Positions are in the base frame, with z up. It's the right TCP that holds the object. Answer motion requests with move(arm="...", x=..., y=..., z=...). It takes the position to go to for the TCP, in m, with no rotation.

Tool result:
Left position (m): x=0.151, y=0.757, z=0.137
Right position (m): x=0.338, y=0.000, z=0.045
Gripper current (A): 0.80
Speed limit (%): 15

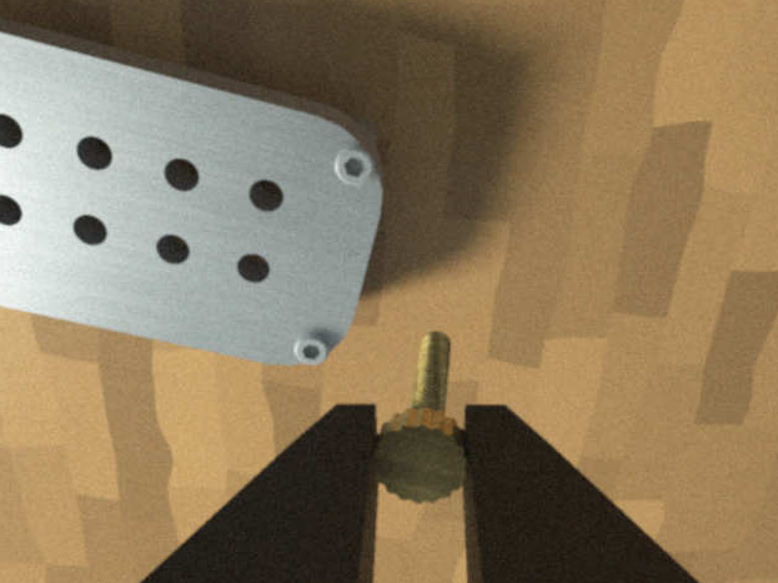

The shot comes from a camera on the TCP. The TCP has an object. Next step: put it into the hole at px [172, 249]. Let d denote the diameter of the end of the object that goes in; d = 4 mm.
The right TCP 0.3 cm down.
move(arm="right", x=0.338, y=0.000, z=0.042)
